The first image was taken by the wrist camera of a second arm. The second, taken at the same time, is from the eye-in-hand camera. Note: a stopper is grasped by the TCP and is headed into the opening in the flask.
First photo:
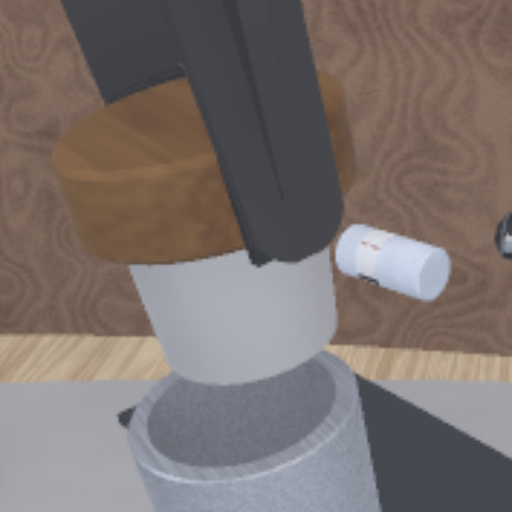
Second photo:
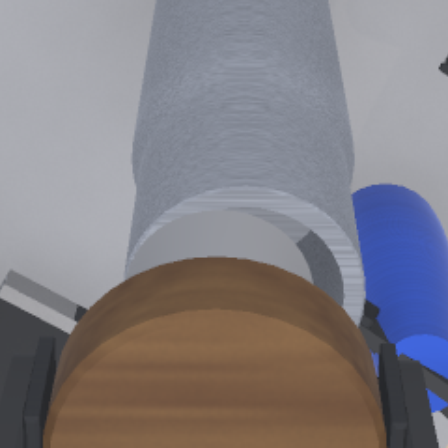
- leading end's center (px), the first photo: (250, 333)
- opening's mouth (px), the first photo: (240, 404)
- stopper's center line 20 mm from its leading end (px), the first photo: (221, 219)
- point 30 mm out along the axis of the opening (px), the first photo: (192, 234)
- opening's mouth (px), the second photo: (244, 296)
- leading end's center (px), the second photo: (219, 294)
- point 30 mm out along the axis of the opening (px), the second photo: (245, 421)
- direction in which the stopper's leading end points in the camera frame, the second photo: [-0.01, -0.33, 0.94]
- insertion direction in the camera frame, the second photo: [-0.01, -0.33, 0.94]
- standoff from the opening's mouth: 8.8 mm
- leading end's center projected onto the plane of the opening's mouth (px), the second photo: (219, 262)
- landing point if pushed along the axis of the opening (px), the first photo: (262, 379)
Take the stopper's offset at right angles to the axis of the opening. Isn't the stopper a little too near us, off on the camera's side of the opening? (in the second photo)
Yes
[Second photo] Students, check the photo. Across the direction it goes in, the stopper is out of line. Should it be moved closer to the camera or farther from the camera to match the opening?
Farther
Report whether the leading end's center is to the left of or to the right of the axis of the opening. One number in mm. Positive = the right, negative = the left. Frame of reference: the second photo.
-3.7
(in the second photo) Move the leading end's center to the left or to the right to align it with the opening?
right
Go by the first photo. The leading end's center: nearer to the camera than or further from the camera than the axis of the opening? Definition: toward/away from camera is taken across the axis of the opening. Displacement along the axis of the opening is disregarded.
further
